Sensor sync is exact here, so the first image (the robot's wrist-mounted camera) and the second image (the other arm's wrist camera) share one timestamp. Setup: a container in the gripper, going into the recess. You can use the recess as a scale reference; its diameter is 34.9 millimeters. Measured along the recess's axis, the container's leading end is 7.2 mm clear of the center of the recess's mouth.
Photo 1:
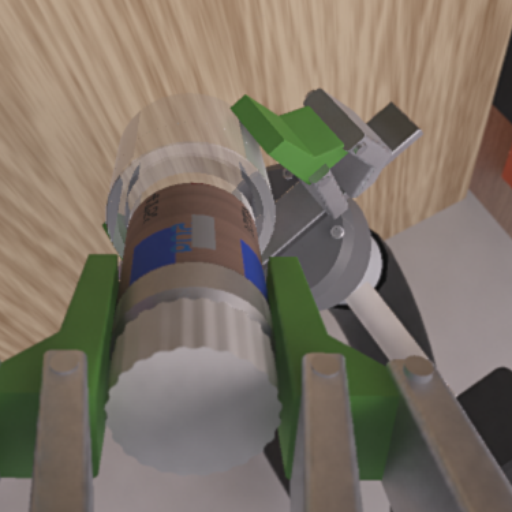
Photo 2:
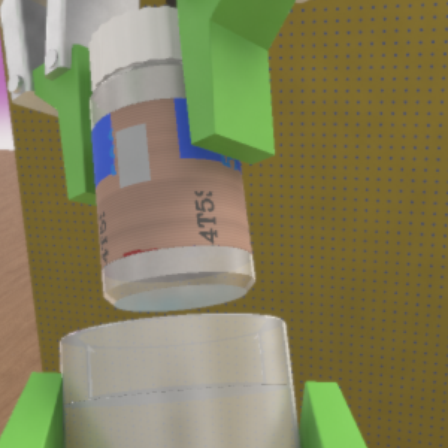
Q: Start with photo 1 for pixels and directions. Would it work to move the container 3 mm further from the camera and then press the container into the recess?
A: Yes. It's already straight, so go ahead.
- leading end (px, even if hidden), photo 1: (191, 223)
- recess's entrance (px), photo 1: (190, 219)
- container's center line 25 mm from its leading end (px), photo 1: (192, 287)
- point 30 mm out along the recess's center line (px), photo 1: (192, 290)
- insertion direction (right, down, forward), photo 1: [-0.02, -0.40, 0.92]
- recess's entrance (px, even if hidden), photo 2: (173, 333)
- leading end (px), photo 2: (180, 299)
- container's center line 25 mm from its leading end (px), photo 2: (169, 184)
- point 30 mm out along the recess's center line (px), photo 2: (161, 192)
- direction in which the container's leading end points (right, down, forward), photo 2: [0.10, 0.96, -0.26]
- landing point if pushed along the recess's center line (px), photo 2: (183, 333)
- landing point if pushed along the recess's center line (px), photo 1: (191, 209)
